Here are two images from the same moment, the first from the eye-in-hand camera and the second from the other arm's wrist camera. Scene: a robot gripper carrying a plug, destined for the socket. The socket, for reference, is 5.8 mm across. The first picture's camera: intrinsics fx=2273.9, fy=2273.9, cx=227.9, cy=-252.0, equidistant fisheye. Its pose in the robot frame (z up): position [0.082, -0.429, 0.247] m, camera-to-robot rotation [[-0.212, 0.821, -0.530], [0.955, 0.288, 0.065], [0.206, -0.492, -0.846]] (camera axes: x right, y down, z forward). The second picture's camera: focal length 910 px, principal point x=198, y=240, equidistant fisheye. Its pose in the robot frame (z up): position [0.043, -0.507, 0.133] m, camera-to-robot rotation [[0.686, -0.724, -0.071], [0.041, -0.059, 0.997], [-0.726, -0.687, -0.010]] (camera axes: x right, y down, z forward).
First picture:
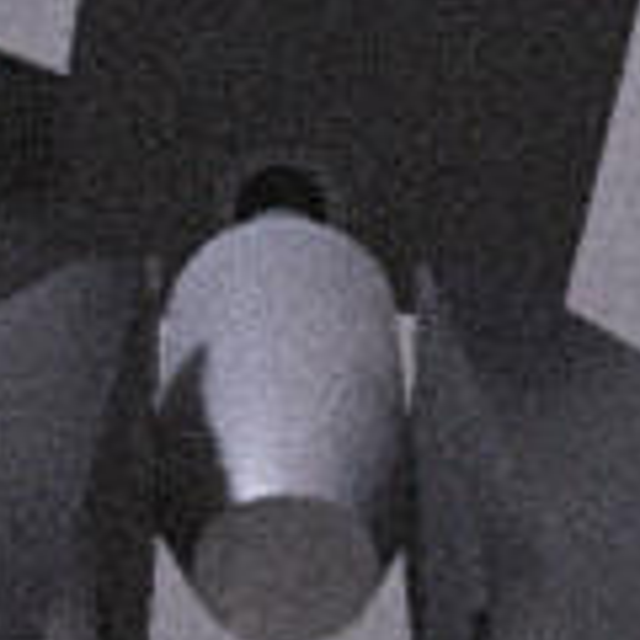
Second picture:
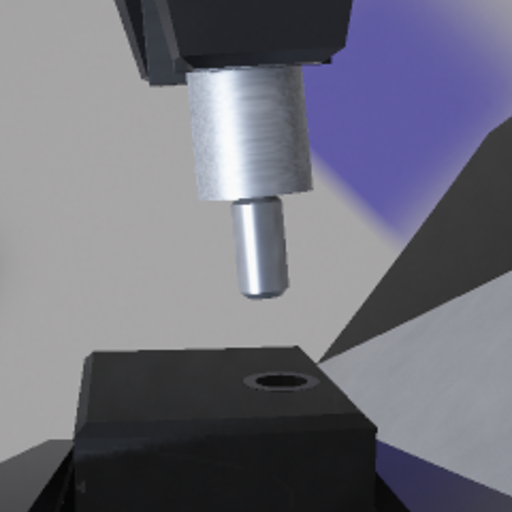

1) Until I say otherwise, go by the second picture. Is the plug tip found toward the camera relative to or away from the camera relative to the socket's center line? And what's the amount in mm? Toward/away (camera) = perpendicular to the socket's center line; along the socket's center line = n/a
0.3 mm toward

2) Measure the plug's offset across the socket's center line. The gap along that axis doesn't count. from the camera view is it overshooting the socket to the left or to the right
to the left

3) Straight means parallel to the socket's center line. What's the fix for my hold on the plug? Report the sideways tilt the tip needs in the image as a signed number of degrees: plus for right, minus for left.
-5°

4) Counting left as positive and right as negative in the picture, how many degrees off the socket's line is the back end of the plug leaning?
5°
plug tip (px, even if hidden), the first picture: x=281, y=248
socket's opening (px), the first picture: x=279, y=206
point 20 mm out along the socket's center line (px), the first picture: x=271, y=363
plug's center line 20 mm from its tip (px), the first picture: x=283, y=395
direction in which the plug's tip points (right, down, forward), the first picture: [0.02, -0.16, 0.99]
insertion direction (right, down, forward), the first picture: [0.04, -0.24, 0.97]
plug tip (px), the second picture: x=264, y=296
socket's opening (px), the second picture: x=281, y=381
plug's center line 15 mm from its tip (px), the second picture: x=252, y=157
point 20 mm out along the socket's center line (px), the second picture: x=282, y=199
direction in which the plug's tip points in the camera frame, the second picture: [0.09, 0.99, 0.09]
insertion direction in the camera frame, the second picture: [0.01, 1.00, 0.09]
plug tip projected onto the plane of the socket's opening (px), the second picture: x=264, y=382
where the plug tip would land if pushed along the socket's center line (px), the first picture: x=284, y=180
